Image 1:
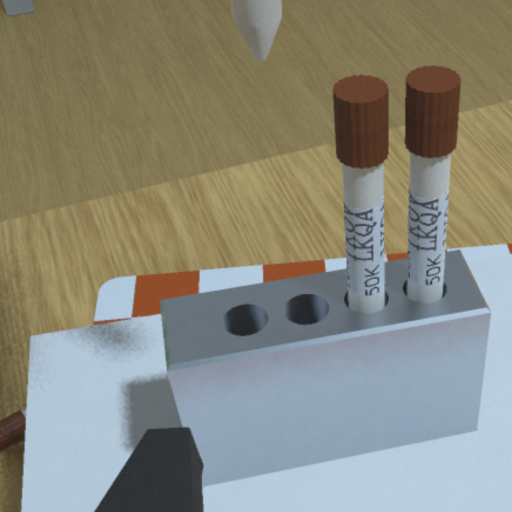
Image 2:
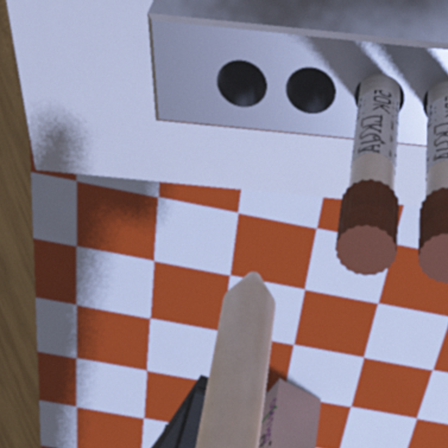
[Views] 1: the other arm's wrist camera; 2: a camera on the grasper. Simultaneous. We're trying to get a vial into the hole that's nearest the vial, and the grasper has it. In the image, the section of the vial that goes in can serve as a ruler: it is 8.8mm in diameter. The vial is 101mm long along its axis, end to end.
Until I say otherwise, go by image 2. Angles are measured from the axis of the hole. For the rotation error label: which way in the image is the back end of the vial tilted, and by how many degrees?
Right, 2°
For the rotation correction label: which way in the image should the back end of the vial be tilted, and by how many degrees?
Left, 2°
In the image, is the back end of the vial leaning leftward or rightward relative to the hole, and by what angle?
Rightward, 2°
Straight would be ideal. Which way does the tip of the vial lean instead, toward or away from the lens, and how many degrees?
Away from the lens, 2°
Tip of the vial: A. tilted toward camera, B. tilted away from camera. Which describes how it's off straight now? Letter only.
B
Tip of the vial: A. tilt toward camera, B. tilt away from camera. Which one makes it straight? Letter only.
A
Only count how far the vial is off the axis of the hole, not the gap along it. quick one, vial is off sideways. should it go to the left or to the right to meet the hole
to the right
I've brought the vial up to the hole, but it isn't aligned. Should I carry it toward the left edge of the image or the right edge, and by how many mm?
The right edge, 3.8 mm
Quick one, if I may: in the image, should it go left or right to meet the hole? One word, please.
right
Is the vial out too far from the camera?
Yes
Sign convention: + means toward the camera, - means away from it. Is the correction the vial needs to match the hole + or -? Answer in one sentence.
The correction is +.
